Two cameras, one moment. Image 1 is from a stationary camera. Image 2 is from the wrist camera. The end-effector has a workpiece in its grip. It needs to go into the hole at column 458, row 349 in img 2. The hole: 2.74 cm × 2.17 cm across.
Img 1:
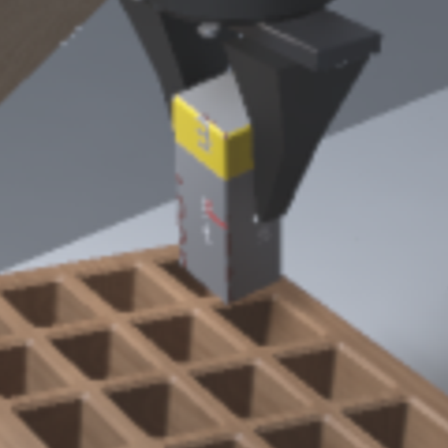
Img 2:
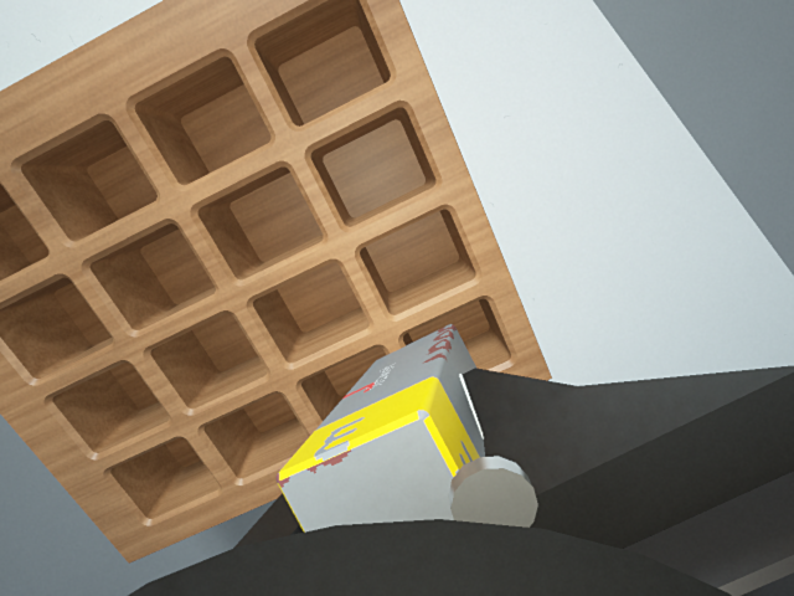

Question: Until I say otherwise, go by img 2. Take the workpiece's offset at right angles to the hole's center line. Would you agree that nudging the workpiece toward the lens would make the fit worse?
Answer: No

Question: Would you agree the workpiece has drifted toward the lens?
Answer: No

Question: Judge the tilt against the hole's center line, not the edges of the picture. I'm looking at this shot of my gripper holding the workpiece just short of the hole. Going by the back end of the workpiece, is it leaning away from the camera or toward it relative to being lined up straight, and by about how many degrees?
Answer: Toward the camera, 13°

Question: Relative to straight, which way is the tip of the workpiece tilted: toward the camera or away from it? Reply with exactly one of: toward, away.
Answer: away

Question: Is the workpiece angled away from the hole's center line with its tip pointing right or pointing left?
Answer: Right

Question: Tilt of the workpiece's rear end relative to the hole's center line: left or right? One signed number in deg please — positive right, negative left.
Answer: -10

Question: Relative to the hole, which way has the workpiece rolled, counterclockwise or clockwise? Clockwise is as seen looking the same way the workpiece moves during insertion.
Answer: Counterclockwise

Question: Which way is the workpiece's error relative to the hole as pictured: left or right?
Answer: Left

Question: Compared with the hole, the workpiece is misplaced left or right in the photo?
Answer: Left
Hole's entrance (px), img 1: [207, 272]
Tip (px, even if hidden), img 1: [230, 272]
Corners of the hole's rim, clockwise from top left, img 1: [155, 260], [214, 249], [261, 285], [201, 296]
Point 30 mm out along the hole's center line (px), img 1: [217, 184]
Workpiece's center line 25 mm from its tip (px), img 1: [229, 207]
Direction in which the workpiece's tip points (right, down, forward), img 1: [0.15, 0.75, 0.64]
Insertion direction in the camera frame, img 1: [-0.01, 0.89, 0.46]
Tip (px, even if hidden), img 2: [429, 373]
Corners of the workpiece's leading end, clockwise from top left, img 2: [377, 362], [452, 326], [483, 385], [407, 418]
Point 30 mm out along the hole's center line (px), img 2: [482, 401]
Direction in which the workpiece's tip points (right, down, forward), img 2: [0.19, -0.13, 0.97]
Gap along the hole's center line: 4.9 mm
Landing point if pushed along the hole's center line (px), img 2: [427, 366]
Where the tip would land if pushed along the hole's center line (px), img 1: [228, 286]

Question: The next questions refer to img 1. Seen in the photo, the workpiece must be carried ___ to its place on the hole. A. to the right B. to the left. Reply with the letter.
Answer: B

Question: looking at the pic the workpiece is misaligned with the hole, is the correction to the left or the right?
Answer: to the left
